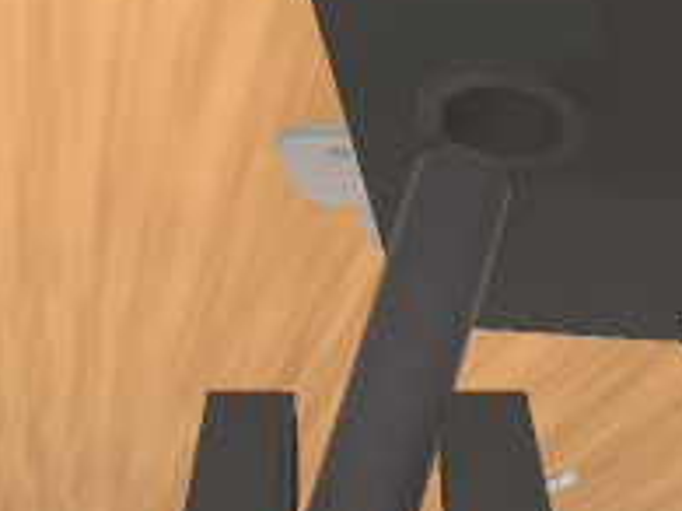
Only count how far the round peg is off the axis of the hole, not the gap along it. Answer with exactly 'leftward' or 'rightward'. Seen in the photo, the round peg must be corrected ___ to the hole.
rightward
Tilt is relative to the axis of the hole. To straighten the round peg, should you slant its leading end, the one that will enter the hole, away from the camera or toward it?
toward
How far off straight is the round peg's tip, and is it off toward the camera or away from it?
6°, away from the camera
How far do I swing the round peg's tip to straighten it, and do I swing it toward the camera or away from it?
6°, toward the camera
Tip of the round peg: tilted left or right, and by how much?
Right by 9°
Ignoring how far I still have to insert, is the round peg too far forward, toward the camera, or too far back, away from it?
It's too far back.
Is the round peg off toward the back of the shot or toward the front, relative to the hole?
Toward the back
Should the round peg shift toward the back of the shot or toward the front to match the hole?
Toward the front
